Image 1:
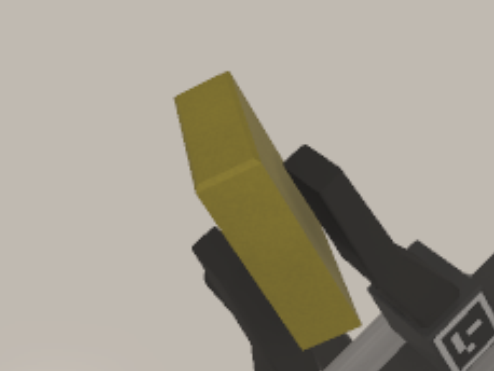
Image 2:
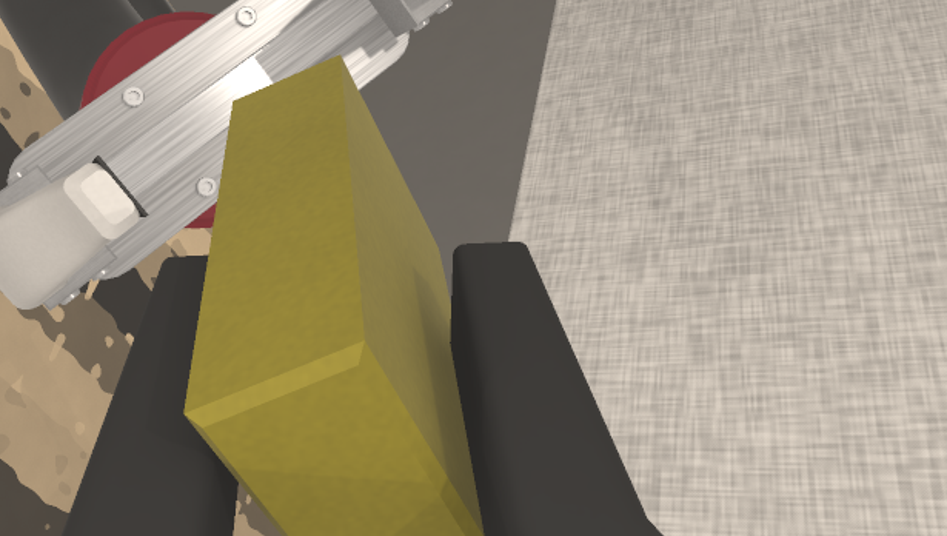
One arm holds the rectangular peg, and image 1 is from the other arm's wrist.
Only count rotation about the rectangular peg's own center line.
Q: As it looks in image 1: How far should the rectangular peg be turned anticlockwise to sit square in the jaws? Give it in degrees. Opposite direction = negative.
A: 23
